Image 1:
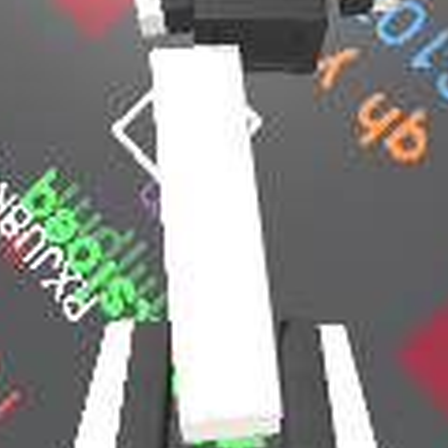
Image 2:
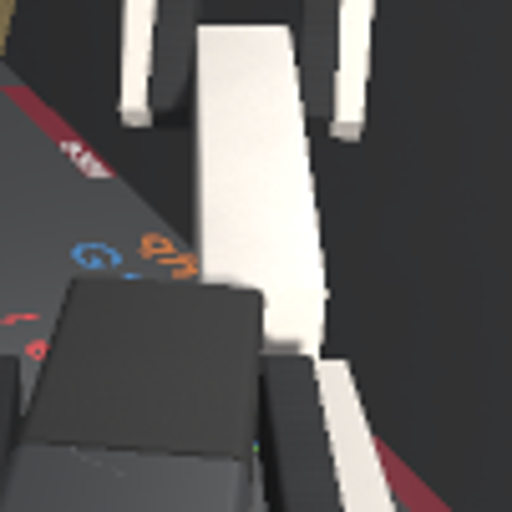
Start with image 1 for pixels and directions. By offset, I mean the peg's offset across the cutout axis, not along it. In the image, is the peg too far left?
Yes

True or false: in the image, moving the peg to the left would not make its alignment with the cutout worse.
False

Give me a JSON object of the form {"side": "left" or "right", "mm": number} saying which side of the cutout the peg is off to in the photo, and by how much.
{"side": "left", "mm": 13.1}

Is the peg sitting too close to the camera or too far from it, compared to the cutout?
Too close

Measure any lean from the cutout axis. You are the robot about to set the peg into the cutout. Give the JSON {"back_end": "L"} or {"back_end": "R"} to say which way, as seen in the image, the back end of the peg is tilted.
{"back_end": "R"}

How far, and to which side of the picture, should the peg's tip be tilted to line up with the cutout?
6° to the right

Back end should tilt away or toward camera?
away

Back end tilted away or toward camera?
toward
